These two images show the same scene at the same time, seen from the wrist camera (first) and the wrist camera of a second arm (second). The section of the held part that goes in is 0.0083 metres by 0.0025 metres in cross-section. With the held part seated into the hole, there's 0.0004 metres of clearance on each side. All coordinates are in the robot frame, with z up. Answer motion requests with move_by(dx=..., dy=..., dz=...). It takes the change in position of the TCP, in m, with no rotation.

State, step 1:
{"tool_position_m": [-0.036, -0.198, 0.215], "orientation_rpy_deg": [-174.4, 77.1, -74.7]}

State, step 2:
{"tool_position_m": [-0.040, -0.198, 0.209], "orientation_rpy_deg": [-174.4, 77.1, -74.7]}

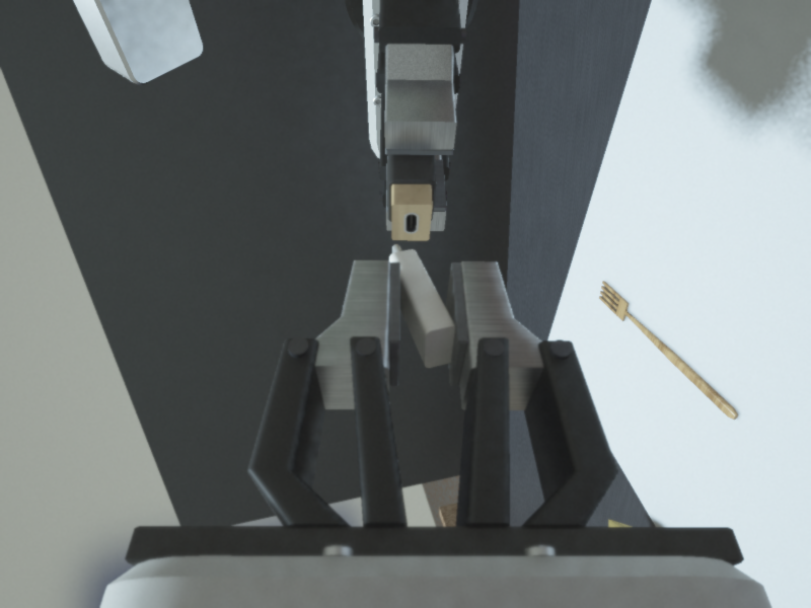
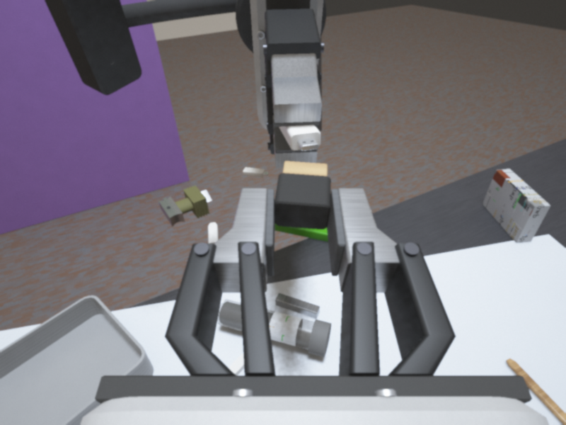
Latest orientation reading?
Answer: [-174.4, 77.1, -74.7]
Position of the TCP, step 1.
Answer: [-0.036, -0.198, 0.215]
